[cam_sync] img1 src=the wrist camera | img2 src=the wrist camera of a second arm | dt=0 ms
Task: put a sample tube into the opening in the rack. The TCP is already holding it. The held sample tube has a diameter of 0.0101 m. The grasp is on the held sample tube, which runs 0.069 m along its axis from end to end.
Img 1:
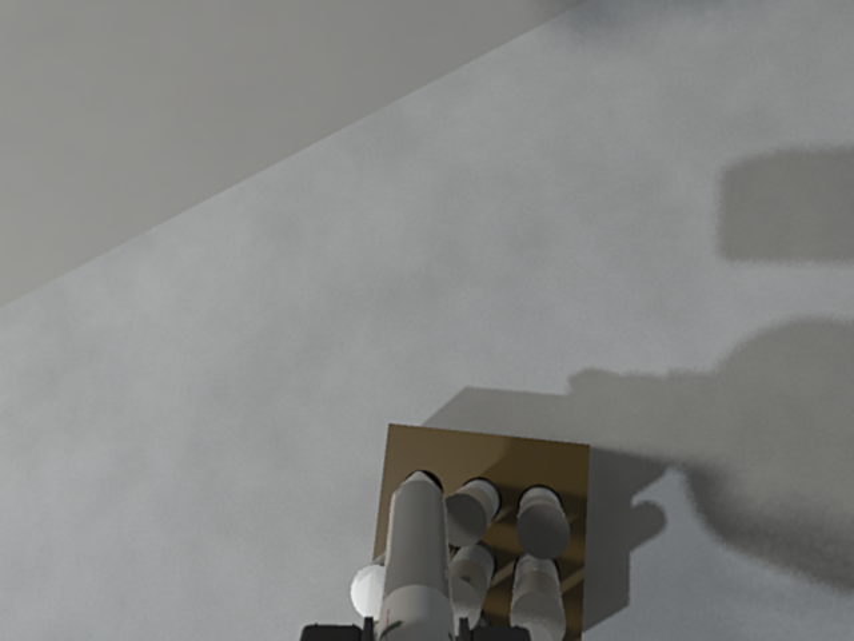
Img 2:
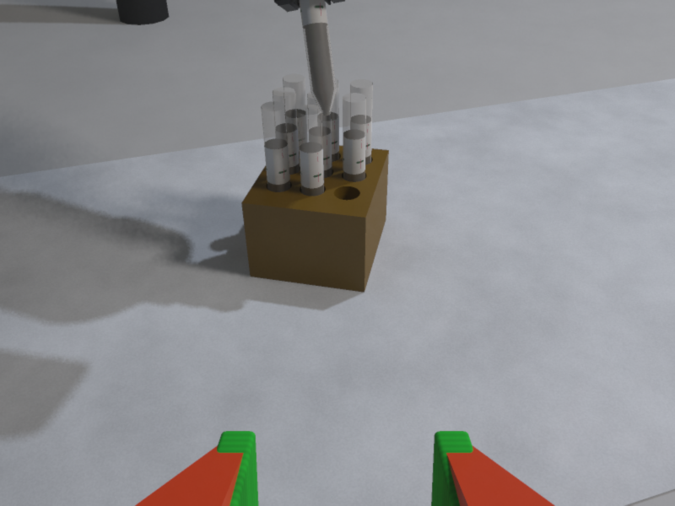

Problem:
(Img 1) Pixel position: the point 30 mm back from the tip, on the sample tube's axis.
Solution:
(416, 589)

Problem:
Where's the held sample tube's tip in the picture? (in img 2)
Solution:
(326, 115)

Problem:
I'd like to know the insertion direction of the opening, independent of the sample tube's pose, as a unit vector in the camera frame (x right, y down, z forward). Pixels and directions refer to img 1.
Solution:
[0.19, 0.22, 0.96]

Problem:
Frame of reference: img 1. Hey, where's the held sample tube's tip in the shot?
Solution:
(418, 477)

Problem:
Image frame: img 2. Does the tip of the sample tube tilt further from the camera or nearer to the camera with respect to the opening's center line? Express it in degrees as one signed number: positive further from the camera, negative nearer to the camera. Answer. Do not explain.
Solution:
-30

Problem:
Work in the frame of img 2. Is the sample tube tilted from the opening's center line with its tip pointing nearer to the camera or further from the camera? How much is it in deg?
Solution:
Nearer, 30°

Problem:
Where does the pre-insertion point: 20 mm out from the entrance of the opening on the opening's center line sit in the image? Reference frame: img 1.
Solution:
(405, 499)

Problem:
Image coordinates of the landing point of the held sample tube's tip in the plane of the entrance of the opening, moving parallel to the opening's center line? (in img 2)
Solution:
(328, 199)

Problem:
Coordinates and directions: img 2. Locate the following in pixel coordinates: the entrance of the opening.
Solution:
(347, 193)

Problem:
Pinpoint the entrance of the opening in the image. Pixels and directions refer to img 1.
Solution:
(422, 492)

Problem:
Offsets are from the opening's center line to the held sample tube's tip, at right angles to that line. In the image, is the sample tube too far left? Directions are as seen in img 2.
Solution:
Yes

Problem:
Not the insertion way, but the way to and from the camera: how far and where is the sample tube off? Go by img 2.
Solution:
6 mm too close to the camera

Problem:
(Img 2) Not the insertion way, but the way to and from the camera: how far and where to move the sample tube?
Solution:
6 mm farther from the camera

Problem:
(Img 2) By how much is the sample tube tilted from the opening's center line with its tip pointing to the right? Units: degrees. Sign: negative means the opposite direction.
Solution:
7

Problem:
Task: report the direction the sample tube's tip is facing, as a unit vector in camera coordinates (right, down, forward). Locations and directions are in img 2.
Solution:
[0.13, 0.98, 0.12]

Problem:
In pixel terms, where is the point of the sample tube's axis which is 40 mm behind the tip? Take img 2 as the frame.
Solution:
(313, 11)

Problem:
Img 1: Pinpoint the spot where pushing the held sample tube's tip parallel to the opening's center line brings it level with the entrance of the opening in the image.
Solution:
(448, 467)

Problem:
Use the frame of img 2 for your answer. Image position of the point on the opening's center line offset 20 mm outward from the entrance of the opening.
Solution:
(346, 152)

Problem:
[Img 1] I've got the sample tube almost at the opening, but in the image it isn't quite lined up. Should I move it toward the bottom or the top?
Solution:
bottom

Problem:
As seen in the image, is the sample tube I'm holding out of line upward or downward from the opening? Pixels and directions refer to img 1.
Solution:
upward

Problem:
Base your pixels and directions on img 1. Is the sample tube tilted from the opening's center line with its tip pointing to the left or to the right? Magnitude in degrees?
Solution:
Left, 10°

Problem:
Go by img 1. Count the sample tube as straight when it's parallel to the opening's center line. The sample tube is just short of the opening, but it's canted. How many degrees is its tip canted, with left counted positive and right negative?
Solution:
+10°
